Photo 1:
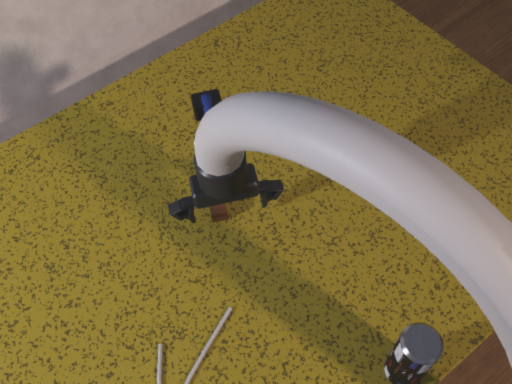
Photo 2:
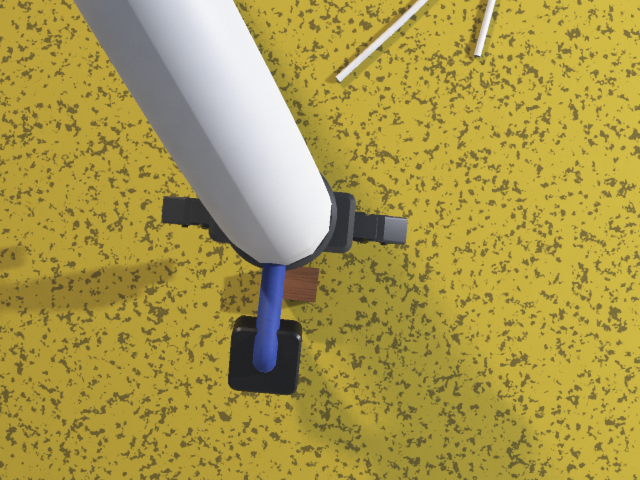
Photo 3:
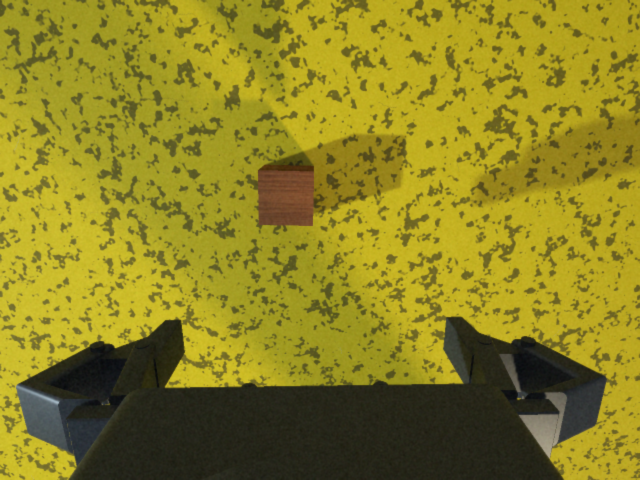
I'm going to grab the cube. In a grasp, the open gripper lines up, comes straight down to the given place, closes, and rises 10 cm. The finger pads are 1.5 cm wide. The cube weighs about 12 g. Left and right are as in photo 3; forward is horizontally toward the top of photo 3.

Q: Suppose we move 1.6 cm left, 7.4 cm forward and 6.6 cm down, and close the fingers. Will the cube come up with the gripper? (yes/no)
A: no

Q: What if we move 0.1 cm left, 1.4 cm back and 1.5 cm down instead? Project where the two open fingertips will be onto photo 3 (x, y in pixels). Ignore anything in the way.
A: (194, 346) and (428, 343)

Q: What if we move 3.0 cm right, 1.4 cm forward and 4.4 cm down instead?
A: (268, 265) and (477, 263)

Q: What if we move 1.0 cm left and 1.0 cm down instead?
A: (167, 324) and (414, 321)
